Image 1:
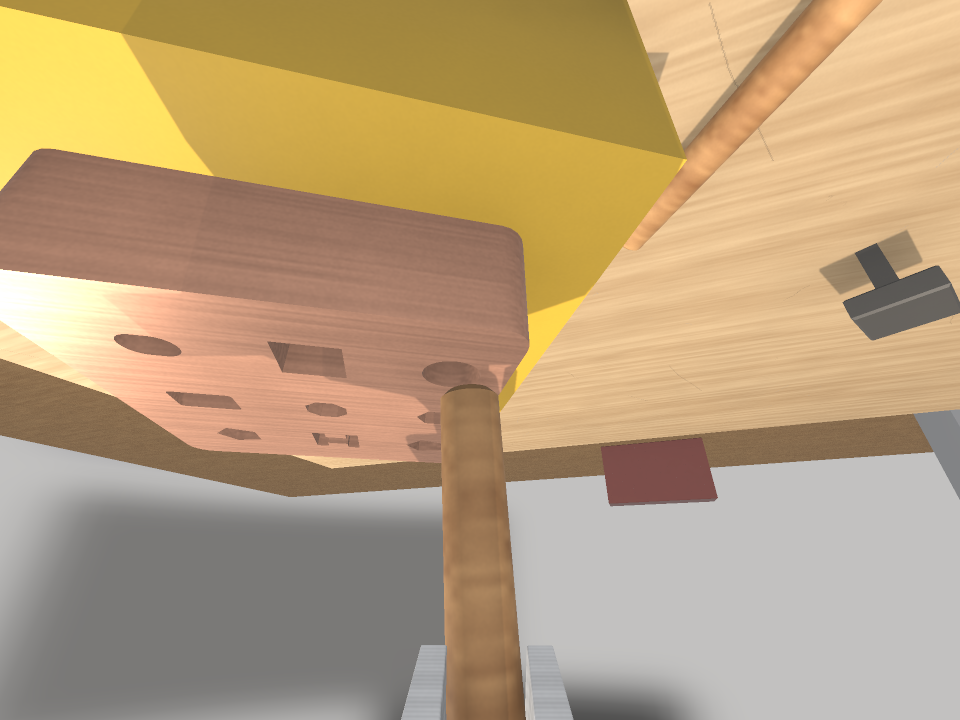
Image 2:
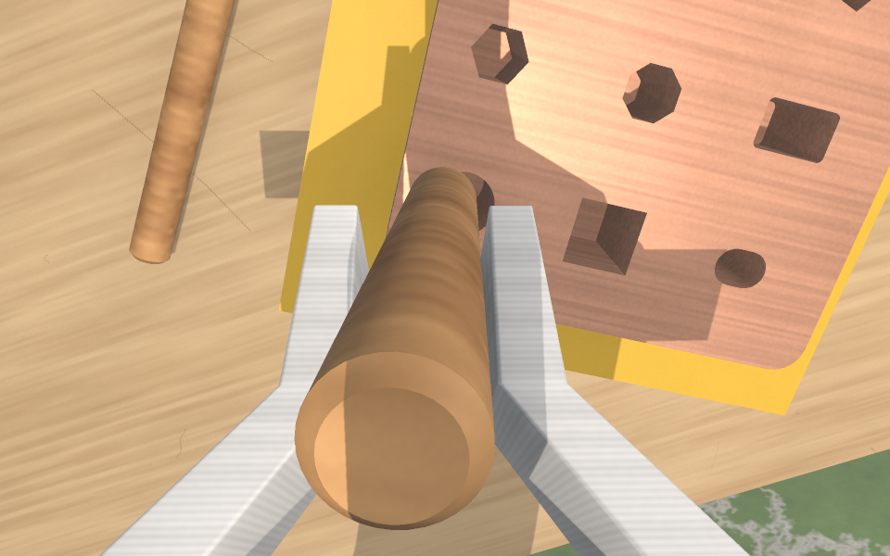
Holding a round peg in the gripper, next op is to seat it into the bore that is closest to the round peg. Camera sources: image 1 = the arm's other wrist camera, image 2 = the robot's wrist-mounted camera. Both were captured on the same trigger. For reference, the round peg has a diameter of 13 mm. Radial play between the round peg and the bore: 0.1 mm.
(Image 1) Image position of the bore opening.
(451, 374)

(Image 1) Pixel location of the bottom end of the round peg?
(469, 392)

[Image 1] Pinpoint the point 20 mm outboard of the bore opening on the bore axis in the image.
(448, 464)

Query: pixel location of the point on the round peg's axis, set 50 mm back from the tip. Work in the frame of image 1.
(483, 665)

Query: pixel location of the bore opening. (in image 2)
(461, 204)

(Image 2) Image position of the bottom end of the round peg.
(442, 199)

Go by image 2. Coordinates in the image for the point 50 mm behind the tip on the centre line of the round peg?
(428, 270)

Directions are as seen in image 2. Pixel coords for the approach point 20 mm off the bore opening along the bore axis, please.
(468, 231)

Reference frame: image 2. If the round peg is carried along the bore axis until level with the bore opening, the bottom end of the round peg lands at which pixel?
(442, 195)

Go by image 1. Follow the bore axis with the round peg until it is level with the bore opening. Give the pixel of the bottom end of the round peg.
(469, 378)

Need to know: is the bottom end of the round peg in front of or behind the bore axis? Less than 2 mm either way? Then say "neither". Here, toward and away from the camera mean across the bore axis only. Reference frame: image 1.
neither

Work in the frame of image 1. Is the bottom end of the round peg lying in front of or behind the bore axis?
Behind

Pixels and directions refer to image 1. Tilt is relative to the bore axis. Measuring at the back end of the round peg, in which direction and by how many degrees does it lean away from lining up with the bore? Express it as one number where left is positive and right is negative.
-4°

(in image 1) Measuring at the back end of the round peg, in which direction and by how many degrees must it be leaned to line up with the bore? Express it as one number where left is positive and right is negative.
+4°

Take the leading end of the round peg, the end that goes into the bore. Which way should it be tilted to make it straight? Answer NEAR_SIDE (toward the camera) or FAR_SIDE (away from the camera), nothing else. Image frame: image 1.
FAR_SIDE

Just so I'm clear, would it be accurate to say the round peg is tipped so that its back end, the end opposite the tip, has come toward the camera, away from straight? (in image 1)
No

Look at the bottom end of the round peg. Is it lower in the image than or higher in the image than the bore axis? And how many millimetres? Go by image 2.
Higher, 1.9 mm

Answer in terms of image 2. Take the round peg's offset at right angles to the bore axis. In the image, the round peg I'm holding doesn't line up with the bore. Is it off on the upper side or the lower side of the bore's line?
upper

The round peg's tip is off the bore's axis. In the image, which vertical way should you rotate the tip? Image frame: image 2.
Up
